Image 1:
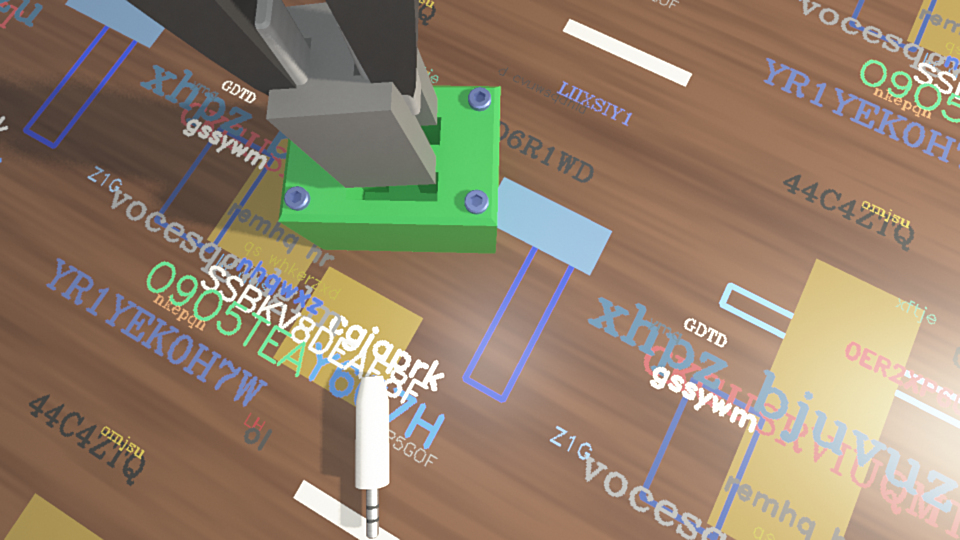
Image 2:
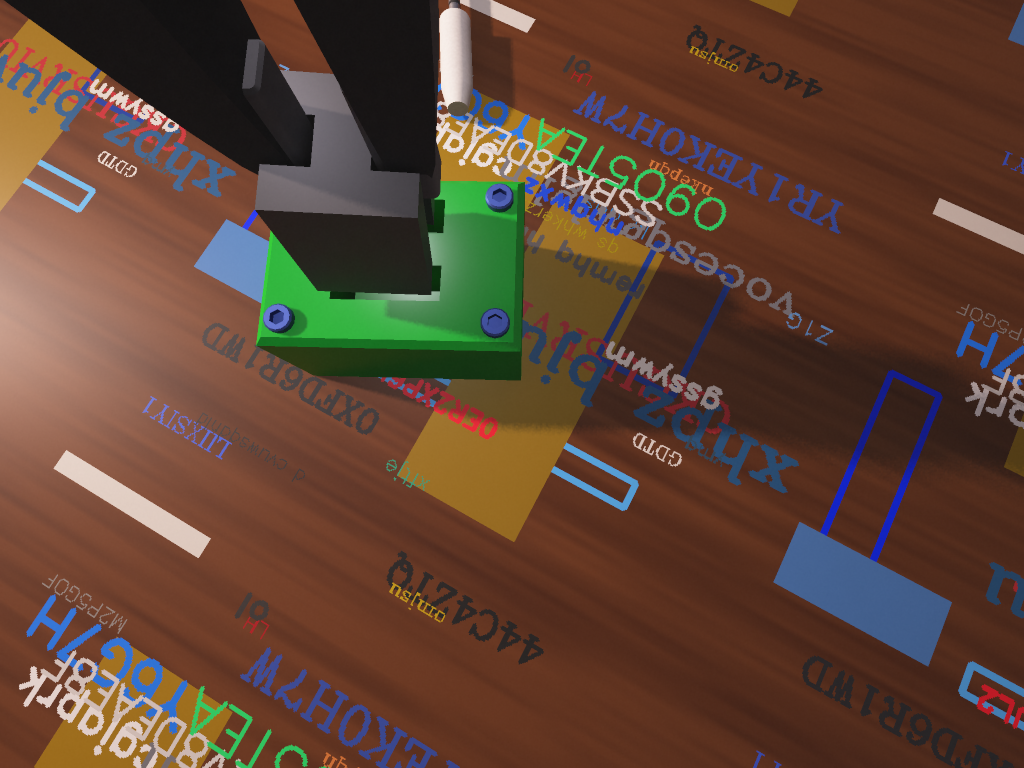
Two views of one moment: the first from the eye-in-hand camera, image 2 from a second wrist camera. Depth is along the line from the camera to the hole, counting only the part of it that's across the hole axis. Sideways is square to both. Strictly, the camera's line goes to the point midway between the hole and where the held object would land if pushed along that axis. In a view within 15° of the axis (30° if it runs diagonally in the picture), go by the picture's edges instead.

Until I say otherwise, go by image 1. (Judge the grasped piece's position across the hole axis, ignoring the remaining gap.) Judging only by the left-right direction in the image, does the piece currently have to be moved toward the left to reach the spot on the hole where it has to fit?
Yes
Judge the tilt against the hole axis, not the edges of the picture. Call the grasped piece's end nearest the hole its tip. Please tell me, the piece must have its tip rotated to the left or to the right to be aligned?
To the left.
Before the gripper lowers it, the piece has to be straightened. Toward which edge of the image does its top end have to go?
Right
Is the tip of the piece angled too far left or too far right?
Too far right
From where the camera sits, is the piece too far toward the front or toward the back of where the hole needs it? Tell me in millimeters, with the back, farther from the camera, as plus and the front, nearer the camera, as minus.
+1 mm
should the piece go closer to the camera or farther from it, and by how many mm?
closer to the camera, 1 mm
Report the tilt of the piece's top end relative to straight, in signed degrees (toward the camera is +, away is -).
-3°
